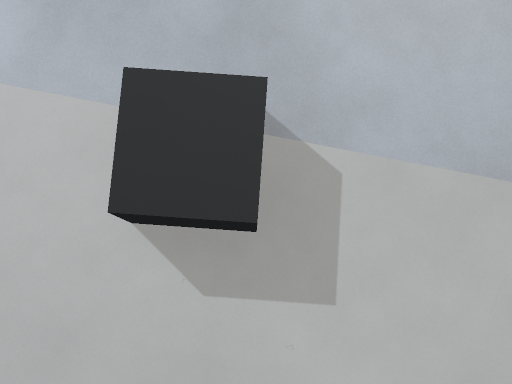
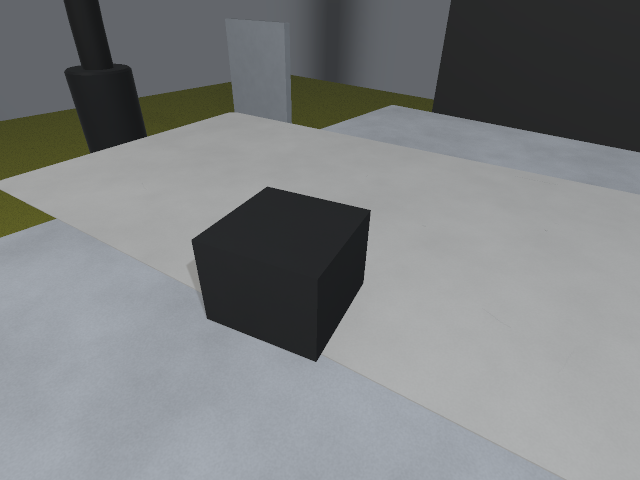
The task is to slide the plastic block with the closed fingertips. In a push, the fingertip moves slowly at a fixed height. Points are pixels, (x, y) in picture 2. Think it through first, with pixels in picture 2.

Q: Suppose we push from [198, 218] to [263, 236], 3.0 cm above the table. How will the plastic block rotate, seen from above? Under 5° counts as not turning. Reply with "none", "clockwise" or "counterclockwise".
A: Center of mass: [288, 264]
Looking along the push, its line passes 0.1 cm left of the center of mass.
That leaves almost no lever to turn it.
Answer: none
